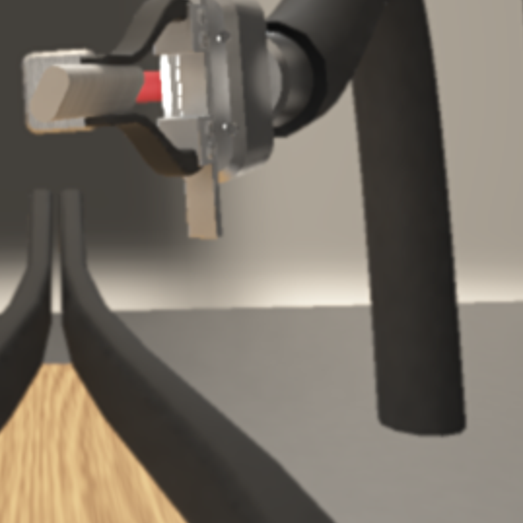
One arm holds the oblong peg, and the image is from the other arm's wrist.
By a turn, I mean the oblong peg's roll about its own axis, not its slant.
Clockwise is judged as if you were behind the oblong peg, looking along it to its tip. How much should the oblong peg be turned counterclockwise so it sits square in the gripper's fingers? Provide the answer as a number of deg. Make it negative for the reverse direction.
-32

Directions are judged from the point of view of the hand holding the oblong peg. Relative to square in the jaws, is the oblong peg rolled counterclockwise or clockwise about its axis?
Counterclockwise

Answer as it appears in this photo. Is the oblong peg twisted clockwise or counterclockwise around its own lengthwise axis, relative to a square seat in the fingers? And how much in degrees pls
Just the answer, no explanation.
32 degrees clockwise
